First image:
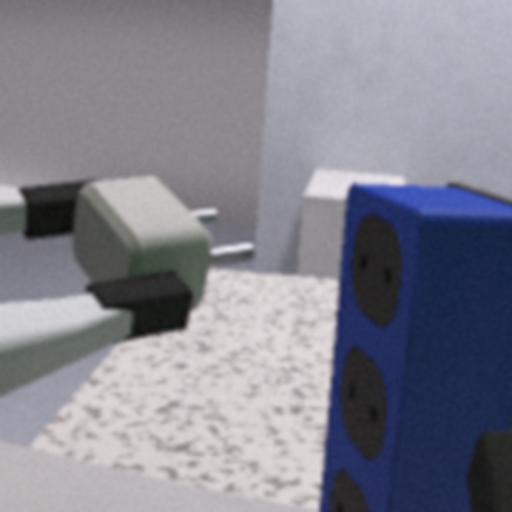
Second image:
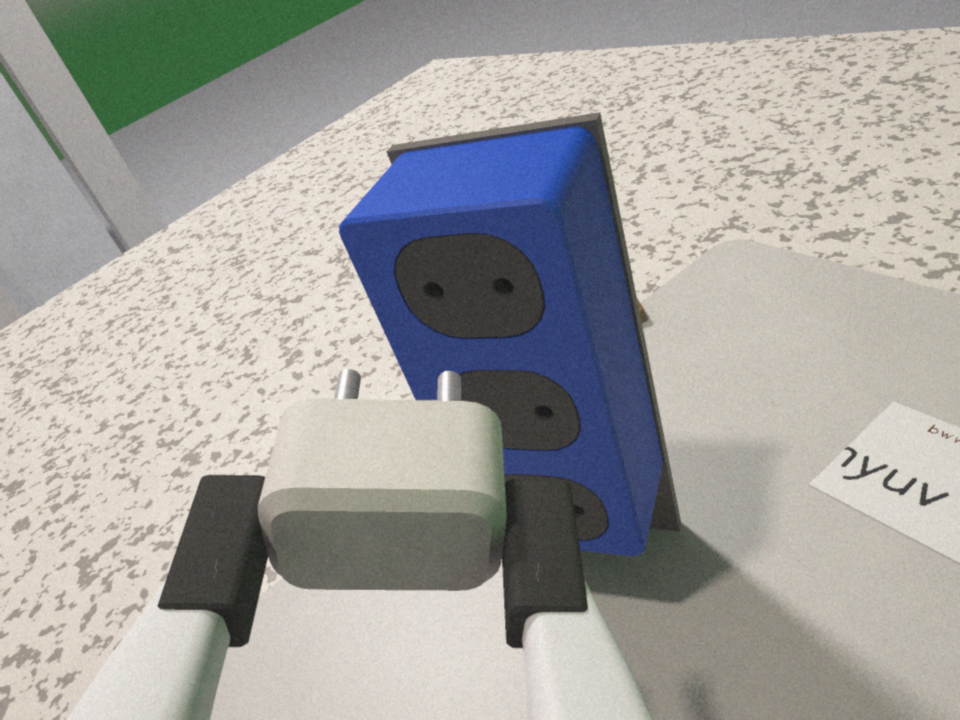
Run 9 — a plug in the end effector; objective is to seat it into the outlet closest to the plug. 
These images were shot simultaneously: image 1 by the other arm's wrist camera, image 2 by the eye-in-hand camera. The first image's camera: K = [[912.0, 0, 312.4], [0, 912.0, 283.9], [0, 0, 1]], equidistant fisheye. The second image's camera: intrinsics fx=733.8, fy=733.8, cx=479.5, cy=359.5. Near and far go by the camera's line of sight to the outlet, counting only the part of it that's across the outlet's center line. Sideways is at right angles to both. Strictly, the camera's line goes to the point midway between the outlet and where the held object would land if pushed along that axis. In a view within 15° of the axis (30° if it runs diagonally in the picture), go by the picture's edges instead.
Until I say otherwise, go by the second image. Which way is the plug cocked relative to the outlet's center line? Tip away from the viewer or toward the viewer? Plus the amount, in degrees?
Away, 10.6 degrees

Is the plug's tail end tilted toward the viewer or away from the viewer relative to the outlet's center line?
Toward

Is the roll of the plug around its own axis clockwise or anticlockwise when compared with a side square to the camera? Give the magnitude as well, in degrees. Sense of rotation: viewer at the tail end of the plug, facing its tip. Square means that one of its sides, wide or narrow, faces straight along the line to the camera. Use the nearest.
Anticlockwise, 5.3 degrees

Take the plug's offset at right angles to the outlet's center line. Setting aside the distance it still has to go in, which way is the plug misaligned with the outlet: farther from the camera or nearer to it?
Nearer

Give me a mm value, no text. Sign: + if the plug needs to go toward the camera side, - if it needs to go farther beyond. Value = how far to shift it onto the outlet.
-11.9

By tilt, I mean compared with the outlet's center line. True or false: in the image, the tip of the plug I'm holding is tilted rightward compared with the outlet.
False

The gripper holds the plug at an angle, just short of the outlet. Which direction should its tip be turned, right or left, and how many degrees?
Right, 17.2 degrees

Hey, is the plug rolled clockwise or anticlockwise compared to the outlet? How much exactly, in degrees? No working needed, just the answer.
Clockwise, 19.9 degrees

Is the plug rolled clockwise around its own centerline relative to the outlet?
Yes
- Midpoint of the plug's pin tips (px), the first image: (233, 233)
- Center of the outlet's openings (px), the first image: (374, 269)
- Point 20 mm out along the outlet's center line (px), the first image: (309, 268)
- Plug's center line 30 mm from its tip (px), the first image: (132, 247)
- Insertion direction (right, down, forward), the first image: [0.95, 0.00, 0.31]
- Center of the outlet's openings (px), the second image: (467, 289)
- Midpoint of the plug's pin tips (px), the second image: (399, 376)
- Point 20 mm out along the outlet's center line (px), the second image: (438, 341)
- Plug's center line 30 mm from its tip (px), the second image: (388, 503)
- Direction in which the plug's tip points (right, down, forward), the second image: [-0.02, -0.66, 0.75]
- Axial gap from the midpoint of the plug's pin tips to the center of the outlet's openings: 44.3 mm
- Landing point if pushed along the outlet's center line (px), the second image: (475, 250)
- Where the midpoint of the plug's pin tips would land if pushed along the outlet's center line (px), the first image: (385, 236)

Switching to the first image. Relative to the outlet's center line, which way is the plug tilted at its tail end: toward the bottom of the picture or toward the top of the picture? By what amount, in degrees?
Down, 7.9 degrees

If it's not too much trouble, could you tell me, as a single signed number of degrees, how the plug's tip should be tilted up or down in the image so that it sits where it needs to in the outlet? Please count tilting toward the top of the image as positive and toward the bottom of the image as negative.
-7.9°
